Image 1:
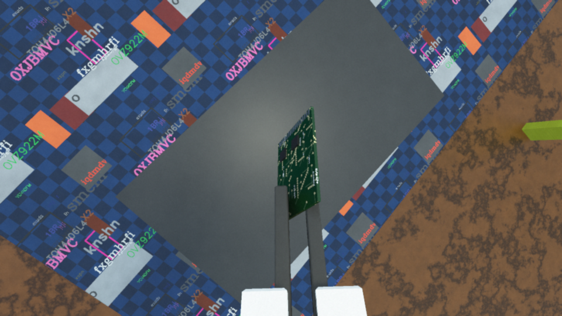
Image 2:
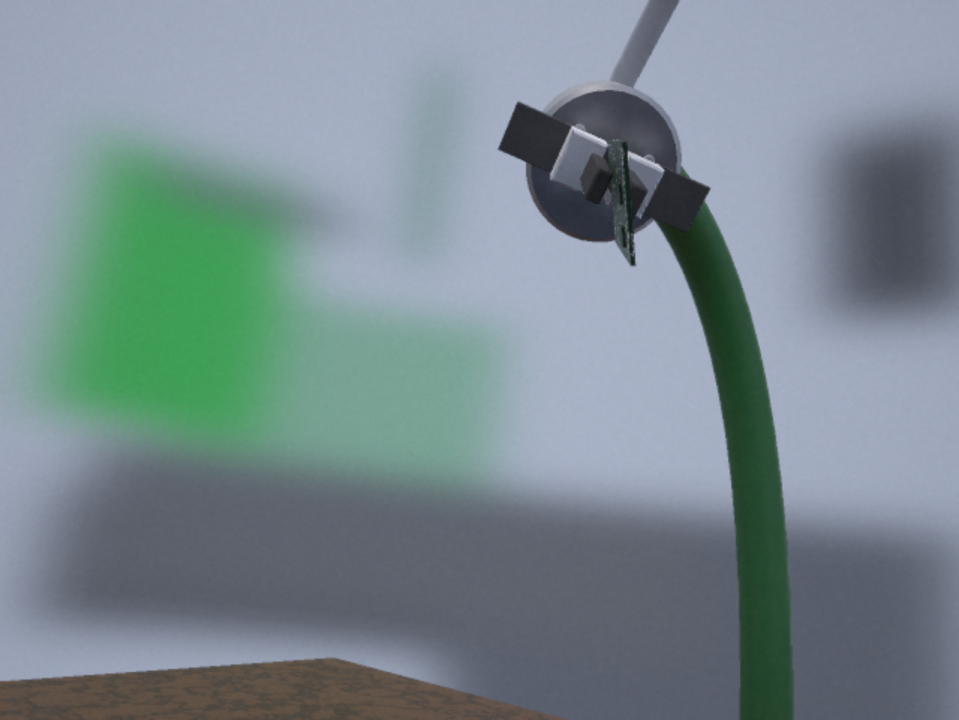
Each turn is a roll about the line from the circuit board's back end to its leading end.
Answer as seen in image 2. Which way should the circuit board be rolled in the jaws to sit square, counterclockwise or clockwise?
clockwise
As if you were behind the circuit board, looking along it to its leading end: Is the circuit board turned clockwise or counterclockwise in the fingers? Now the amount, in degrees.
clockwise, 30.6 degrees
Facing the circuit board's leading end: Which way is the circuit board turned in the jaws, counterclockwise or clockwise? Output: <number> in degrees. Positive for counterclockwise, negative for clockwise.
30.6
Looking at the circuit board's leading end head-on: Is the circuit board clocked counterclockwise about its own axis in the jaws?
yes
